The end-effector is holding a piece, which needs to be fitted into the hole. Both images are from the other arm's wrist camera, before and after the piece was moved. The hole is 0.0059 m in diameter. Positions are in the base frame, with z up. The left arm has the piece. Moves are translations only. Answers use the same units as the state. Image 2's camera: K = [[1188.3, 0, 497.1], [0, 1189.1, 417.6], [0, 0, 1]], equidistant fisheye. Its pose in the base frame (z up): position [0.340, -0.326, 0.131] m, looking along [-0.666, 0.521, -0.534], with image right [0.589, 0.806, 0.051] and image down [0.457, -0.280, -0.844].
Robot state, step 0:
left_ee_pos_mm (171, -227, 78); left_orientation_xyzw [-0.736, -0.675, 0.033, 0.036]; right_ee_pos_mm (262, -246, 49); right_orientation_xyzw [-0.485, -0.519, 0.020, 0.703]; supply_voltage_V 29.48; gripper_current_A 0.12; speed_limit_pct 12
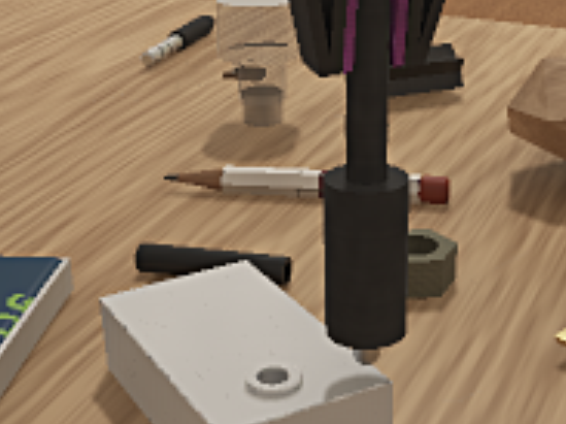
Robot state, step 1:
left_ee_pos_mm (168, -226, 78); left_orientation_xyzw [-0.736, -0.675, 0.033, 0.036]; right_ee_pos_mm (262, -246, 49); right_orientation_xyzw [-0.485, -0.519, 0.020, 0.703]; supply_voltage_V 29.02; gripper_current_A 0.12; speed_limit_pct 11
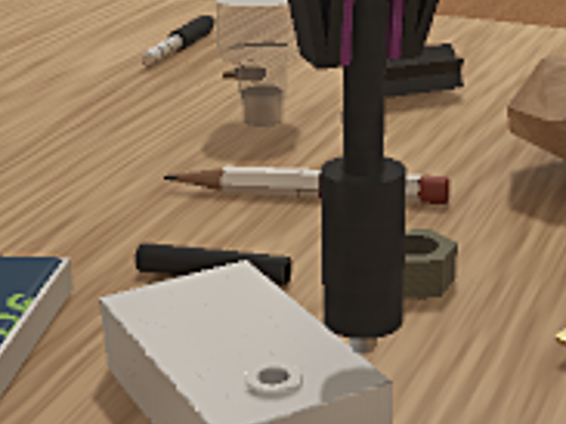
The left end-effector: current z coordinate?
78 mm

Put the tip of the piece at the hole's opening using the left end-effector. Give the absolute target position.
(164, -243, 76)

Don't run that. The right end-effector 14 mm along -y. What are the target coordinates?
(262, -260, 49)
